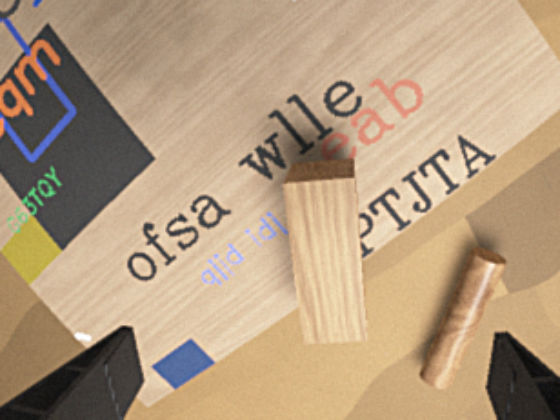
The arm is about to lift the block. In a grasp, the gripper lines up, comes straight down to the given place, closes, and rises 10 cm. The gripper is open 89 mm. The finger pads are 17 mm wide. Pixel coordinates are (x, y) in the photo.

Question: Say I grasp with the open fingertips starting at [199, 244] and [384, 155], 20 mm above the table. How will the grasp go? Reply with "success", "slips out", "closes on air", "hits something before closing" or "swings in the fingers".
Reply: success
